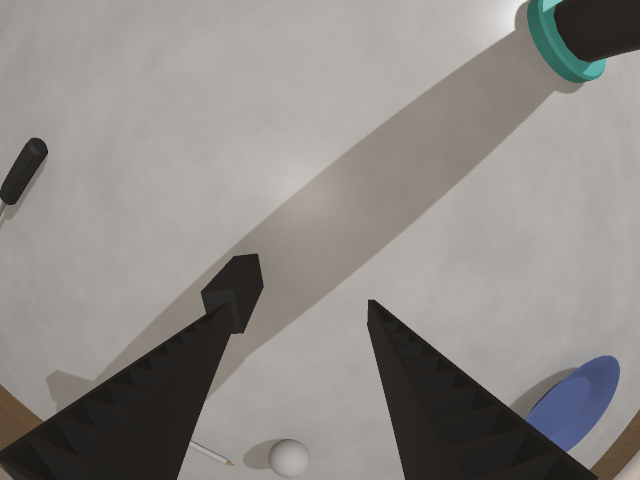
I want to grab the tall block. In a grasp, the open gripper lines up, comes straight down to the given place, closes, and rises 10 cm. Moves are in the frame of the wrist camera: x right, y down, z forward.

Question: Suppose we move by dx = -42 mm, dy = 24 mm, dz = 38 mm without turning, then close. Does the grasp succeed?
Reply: No

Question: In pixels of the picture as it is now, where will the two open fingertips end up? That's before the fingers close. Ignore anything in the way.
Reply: [188, 332] and [287, 335]
